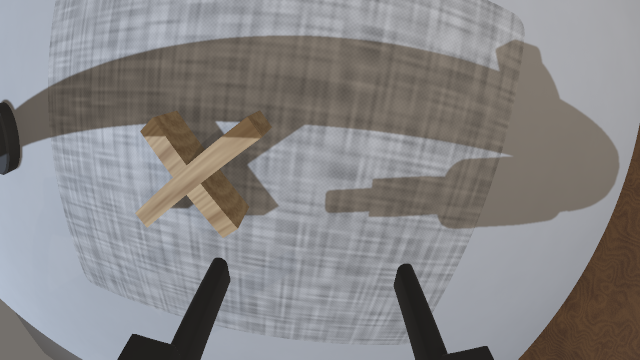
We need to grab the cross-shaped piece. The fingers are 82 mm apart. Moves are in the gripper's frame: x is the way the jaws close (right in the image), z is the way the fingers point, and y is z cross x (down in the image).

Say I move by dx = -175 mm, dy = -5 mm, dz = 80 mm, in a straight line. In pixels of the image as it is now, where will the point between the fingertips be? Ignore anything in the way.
(120, 188)

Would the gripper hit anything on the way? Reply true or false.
true

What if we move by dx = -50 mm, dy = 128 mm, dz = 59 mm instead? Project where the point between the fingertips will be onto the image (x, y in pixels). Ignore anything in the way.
(259, 331)

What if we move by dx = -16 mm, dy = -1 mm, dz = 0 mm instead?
(277, 274)

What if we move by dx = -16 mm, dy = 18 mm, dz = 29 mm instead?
(287, 267)
